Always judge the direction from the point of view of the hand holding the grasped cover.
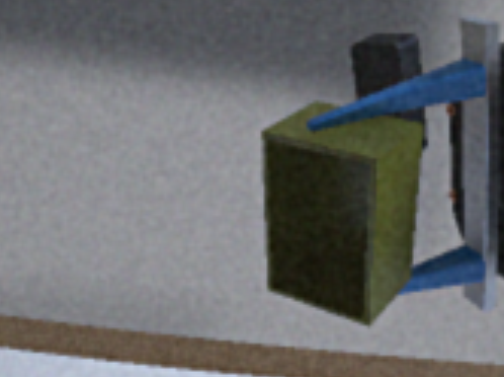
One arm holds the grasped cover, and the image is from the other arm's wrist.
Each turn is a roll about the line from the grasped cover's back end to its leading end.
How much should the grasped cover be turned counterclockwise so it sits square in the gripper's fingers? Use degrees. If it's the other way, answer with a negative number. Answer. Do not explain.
-7

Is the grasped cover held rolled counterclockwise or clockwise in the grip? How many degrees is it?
7° counterclockwise
